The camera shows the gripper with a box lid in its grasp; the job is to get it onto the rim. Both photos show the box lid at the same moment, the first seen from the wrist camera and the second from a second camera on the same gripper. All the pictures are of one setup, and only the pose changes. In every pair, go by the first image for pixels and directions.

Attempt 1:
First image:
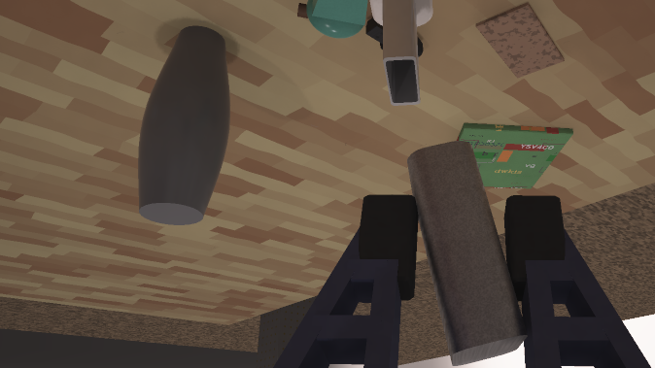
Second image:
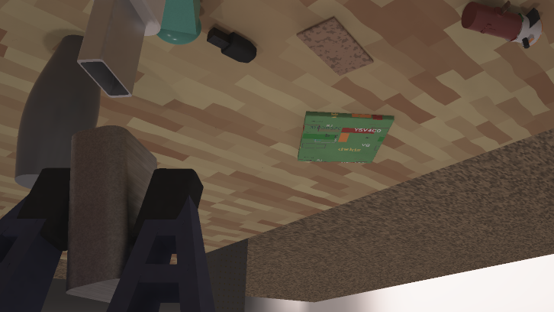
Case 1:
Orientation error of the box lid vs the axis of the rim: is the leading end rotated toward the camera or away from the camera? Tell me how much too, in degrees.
toward, 1.7 degrees

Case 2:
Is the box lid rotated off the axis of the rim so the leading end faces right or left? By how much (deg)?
left, 10.2 degrees

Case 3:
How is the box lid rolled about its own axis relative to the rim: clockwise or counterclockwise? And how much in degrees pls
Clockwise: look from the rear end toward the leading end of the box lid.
0.0 degrees

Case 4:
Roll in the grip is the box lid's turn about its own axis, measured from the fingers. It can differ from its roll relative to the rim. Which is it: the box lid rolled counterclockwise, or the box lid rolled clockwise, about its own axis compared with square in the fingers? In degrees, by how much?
clockwise, 0.4 degrees

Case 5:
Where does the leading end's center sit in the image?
(440, 170)

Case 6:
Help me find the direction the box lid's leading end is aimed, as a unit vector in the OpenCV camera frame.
[-0.24, -0.88, 0.42]

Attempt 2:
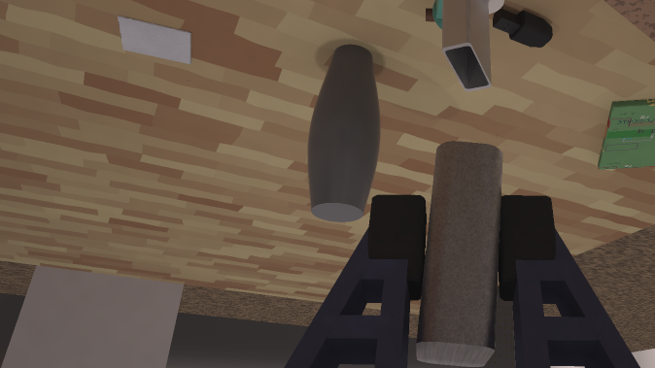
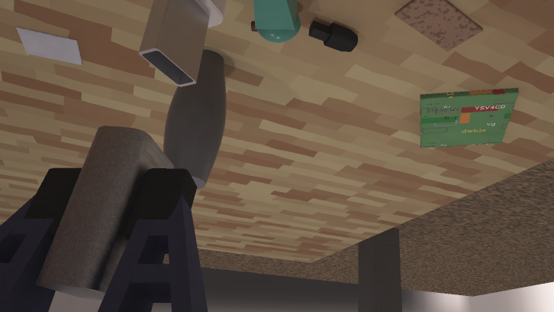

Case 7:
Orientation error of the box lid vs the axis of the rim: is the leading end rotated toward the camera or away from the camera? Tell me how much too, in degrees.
away, 0.4 degrees

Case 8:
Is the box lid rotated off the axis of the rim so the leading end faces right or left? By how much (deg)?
right, 4.4 degrees

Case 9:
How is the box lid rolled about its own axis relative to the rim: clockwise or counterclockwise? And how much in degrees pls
clockwise, 21.8 degrees

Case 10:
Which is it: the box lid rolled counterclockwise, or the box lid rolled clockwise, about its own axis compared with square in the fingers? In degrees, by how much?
clockwise, 3.0 degrees

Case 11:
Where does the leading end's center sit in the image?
(466, 170)

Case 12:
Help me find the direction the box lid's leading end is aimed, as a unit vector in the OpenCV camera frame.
[0.08, -0.88, 0.46]

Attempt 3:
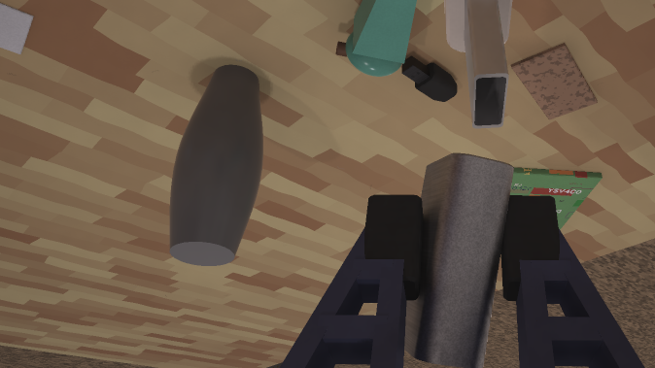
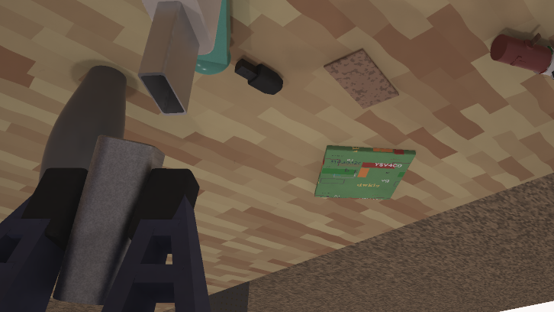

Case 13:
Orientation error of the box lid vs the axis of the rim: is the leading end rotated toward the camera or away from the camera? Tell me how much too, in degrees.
toward, 21.1 degrees

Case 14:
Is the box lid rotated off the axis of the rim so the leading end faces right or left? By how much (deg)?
right, 15.0 degrees

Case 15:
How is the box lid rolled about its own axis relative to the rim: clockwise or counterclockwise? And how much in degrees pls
clockwise, 18.5 degrees

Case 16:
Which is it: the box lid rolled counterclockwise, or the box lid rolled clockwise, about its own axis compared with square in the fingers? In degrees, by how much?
clockwise, 17.3 degrees

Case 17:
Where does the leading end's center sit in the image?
(467, 165)

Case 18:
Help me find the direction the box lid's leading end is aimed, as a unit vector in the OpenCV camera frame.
[0.17, -0.97, 0.18]

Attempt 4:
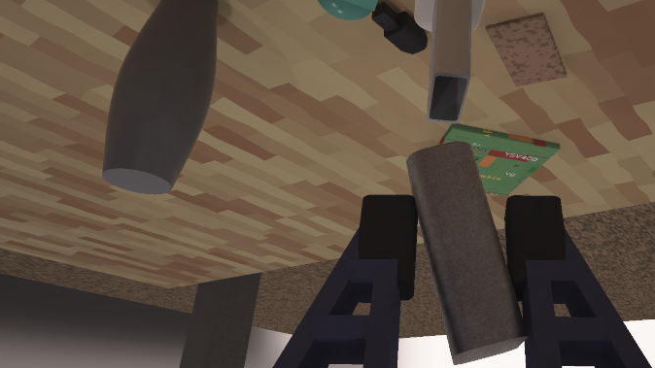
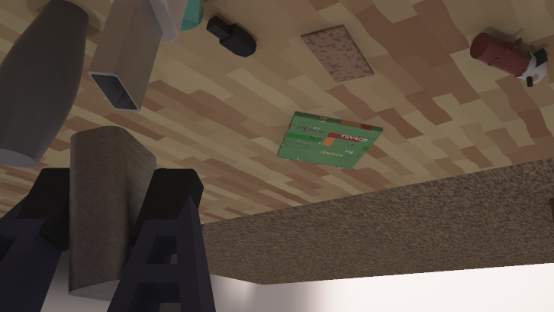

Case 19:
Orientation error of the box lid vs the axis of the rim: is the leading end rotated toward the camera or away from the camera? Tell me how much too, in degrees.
toward, 1.4 degrees

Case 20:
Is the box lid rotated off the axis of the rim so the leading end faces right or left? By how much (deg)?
left, 16.2 degrees

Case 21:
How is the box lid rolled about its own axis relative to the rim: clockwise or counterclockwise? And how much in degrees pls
counterclockwise, 7.2 degrees

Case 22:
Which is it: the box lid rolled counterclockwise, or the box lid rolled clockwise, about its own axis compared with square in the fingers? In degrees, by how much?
clockwise, 0.2 degrees

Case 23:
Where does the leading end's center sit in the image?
(439, 170)

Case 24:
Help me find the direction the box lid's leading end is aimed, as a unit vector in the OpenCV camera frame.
[-0.24, -0.88, 0.40]

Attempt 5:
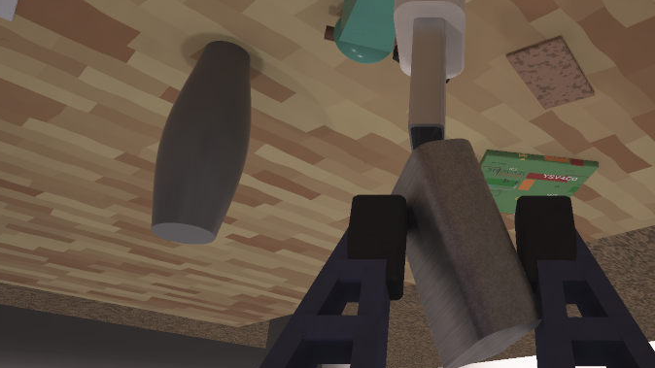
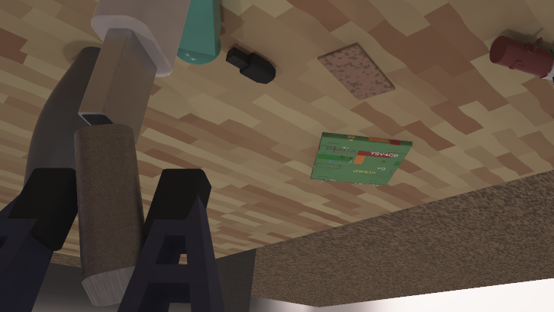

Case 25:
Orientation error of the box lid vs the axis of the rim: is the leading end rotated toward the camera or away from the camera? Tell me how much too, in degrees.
away, 1.0 degrees

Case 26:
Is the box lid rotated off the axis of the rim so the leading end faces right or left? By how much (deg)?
left, 19.7 degrees

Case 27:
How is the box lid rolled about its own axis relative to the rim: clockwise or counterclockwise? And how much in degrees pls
clockwise, 20.6 degrees

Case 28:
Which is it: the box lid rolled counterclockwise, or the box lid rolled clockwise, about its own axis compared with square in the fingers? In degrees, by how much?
clockwise, 20.6 degrees

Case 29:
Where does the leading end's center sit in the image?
(427, 172)

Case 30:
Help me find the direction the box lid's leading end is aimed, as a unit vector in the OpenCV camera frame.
[-0.33, -0.83, 0.45]

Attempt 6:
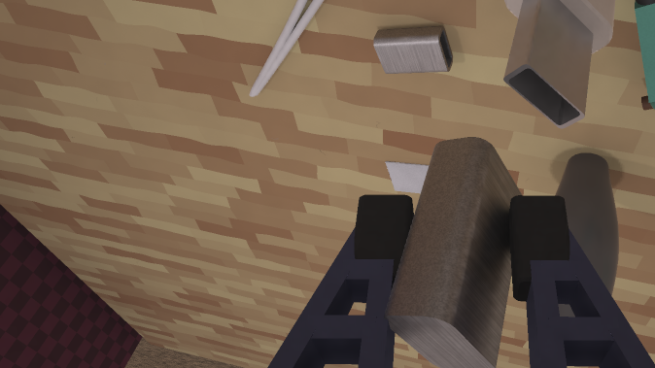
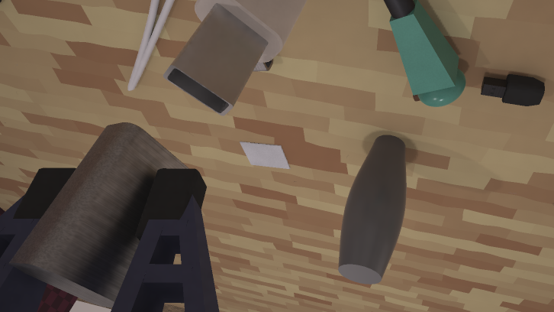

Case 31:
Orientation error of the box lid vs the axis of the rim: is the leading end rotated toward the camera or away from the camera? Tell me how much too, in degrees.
toward, 2.0 degrees

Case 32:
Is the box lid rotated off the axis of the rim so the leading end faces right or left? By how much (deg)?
left, 0.5 degrees

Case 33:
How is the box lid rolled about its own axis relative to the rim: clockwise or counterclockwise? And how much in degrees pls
clockwise, 23.8 degrees

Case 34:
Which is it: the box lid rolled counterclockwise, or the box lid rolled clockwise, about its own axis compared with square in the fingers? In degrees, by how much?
counterclockwise, 25.3 degrees

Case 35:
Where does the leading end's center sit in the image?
(480, 174)

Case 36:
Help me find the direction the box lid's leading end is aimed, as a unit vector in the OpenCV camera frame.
[0.22, -0.78, 0.58]
